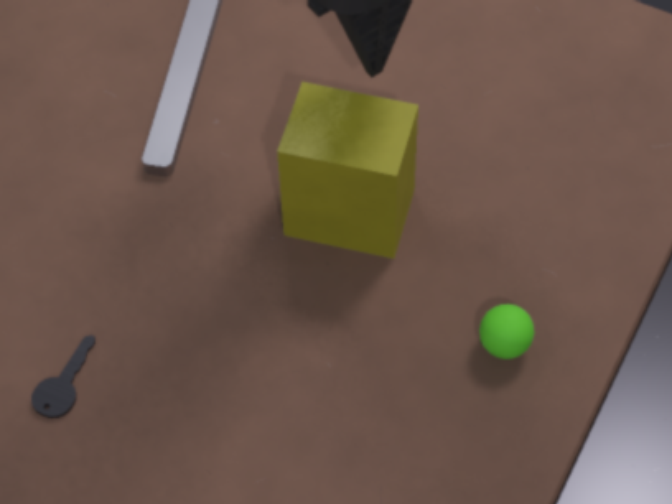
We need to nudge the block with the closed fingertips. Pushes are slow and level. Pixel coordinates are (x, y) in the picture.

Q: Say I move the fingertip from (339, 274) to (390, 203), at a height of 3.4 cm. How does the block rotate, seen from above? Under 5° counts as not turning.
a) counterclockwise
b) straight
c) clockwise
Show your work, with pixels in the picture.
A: In the picture, it goes mostly up.
The center of mass is at (349, 172). Projected to the push's height, it's at (349, 181).
The push's line passes right of the center of mass.
Pushing up, right of the center of mass, turns it counterclockwise.
Answer: a
